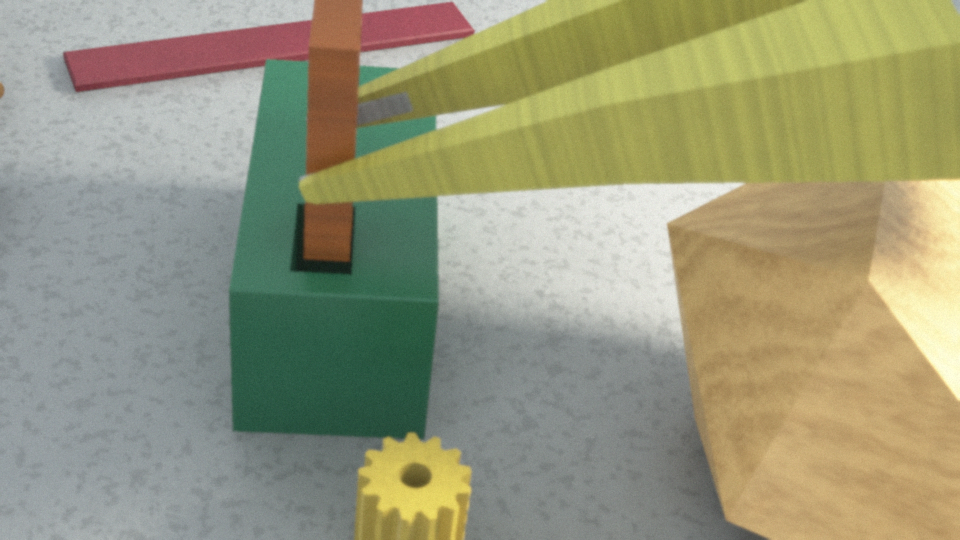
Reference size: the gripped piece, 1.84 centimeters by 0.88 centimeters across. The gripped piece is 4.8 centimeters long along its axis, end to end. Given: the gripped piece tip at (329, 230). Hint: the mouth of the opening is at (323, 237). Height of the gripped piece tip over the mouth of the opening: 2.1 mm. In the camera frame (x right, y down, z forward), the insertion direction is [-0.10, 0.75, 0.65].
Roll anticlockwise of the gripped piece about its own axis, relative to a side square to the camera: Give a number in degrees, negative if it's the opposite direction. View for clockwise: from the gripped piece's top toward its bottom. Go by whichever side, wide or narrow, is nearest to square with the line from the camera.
-2

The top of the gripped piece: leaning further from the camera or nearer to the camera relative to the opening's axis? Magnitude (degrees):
0°
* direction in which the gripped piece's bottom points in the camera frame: [-0.10, 0.75, 0.65]
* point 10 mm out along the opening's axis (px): (325, 198)
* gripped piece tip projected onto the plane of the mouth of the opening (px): (328, 238)
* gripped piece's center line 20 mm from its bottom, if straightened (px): (331, 149)
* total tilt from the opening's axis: 0°
